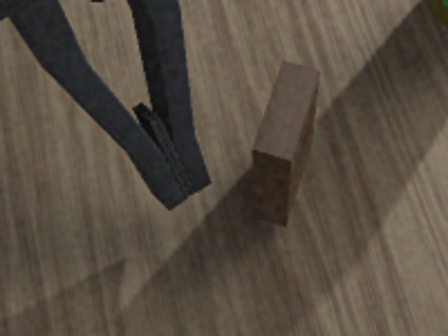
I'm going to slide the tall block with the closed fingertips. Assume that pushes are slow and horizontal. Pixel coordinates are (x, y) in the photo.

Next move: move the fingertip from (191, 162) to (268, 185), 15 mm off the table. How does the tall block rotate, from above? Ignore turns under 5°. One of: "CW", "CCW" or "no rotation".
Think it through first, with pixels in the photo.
In the photo, it goes mostly right.
The center of mass is at (284, 146). Projected to the push's height, it's at (283, 165).
The push's line passes below the center of mass.
Pushing right, below the center of mass, turns it counterclockwise.
Answer: CCW
